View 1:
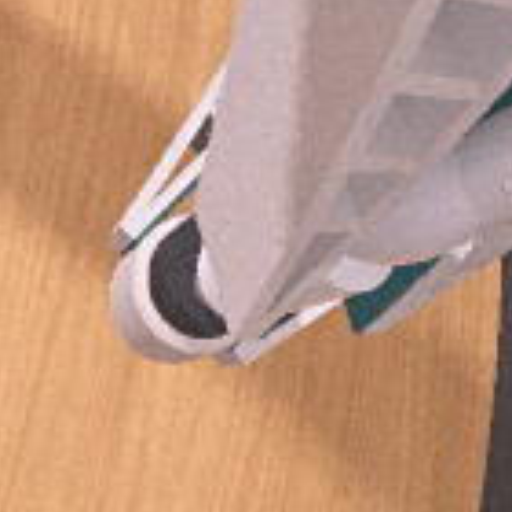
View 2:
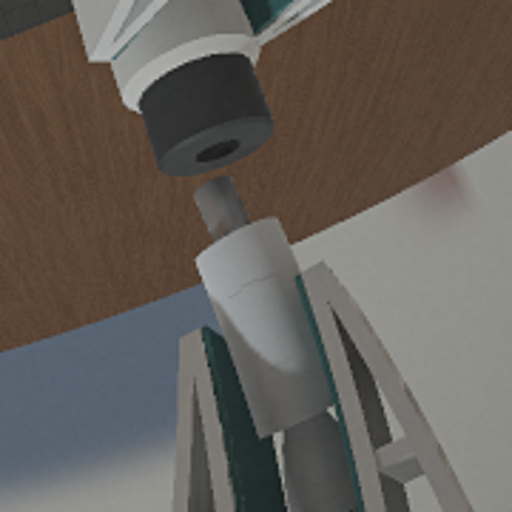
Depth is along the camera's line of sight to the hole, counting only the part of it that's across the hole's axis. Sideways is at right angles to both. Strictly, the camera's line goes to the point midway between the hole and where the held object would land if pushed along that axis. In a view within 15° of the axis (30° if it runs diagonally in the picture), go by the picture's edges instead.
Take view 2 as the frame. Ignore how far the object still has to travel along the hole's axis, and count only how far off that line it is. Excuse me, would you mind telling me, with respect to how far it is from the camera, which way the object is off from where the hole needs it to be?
Too far from the camera
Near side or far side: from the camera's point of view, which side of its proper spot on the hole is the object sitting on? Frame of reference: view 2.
Far side
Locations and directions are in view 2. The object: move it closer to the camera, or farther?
Closer
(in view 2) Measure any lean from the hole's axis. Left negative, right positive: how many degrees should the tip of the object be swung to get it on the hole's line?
8°
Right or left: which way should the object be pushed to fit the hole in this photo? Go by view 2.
It should be pushed to the right.
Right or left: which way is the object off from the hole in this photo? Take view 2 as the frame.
It's off to the left.
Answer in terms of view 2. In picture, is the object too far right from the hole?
No
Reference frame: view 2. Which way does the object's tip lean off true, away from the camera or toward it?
Away
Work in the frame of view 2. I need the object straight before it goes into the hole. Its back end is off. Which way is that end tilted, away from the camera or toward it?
Toward the camera.
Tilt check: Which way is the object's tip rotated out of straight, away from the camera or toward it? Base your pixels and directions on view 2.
The tip is rotated 2° away from the camera.
